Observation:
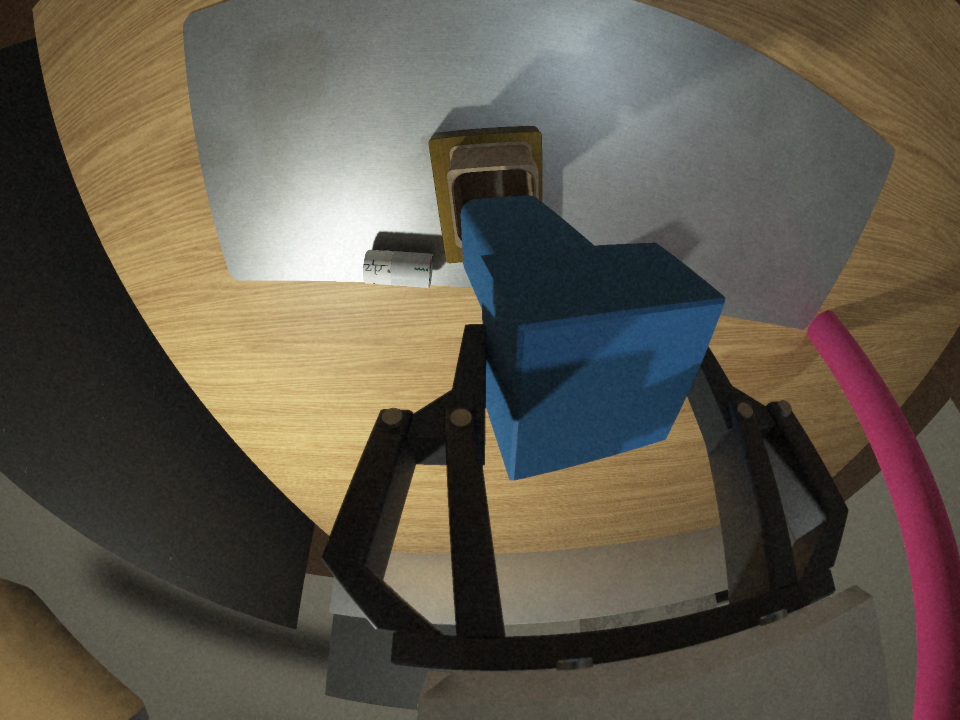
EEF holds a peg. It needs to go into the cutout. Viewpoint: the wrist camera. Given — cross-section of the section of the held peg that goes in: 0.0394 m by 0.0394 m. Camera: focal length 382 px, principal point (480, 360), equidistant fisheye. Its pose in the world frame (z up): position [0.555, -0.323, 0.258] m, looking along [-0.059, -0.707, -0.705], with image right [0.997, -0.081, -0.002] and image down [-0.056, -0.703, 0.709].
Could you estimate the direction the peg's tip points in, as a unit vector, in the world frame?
[-0.23, -0.07, -0.97]
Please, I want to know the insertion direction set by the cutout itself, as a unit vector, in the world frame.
[0.00, 0.00, -1.00]
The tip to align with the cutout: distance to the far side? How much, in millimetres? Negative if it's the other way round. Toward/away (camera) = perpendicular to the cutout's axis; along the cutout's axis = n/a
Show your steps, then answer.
Tip at (501, 234), cutout at (495, 207)
Gap along the axis ≈ 21.2 mm
Pushed straight in, it lands at (499, 217)
Its miss has a component of 10.0 px to the far side
Scale that way ≈ 1.71 px/mm
Offset = 10.0 / 1.71 = 5.8 mm
Answer: -5.8
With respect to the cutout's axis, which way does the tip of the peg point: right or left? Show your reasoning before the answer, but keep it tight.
Tip at (501, 234)
50 mm back along its center line: (537, 283)
If it were straight, that would be at (507, 294)
The difference has a component of 30.3 px right
At about 2.65 px/mm, that's 30.3 / 2.65 = 11.4 mm
Its back end leans asin(11.4 / 50) = 13° that way, so its tip points left
Answer: Left
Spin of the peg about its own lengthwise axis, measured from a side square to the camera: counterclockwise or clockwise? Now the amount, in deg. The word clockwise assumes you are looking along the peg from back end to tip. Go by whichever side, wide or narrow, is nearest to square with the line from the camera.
Clockwise, 34°
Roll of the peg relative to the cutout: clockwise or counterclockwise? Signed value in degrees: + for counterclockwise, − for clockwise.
-4
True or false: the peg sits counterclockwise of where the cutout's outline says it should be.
False.
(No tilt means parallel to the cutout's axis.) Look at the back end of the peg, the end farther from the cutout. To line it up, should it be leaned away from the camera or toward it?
Away
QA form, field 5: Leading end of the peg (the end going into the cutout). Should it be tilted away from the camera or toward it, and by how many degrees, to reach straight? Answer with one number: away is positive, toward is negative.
-4°
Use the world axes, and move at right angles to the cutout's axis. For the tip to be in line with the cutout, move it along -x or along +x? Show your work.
Move right ≈ -1.9 mm, along [1.00, 0.03, 0.00]
Move to the far side ≈ -5.9 mm, along [0.03, -1.00, 0.00]
x: -1.9 × 1.0 + -5.9 × 0.03 = -2.1 mm
Answer: -x
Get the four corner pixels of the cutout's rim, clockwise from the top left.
(451, 174), (533, 169), (534, 239), (460, 244)
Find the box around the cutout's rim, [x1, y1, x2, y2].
[451, 169, 534, 244]
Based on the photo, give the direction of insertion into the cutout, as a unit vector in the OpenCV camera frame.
[0.00, -0.71, 0.71]
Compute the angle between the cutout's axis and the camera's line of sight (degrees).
22°
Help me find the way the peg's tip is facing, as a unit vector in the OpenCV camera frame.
[-0.22, -0.63, 0.75]
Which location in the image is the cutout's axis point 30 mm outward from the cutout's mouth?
(497, 232)
